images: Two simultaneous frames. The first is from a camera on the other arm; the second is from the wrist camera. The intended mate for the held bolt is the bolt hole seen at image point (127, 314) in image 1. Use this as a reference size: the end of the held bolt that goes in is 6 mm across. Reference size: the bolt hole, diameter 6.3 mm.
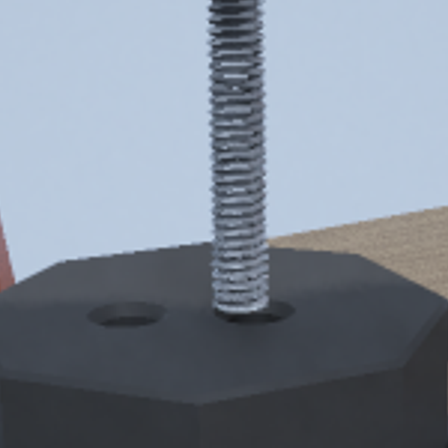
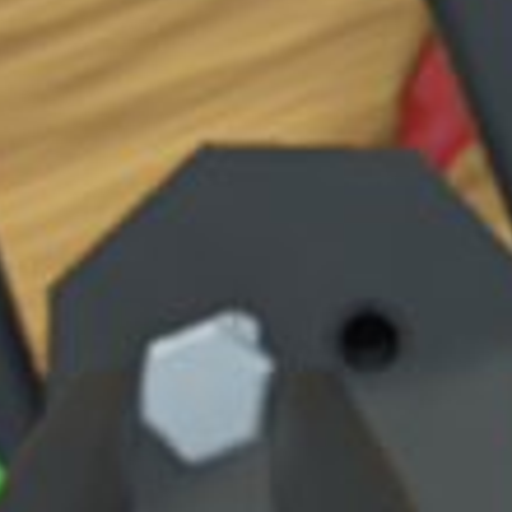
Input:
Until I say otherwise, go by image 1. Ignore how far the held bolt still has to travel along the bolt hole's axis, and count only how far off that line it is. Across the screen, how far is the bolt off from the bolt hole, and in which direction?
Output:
12 mm to the right
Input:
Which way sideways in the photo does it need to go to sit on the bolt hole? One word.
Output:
left
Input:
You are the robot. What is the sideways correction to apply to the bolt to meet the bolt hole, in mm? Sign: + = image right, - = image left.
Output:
-12 mm
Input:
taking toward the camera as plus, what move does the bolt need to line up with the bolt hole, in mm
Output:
-6 mm
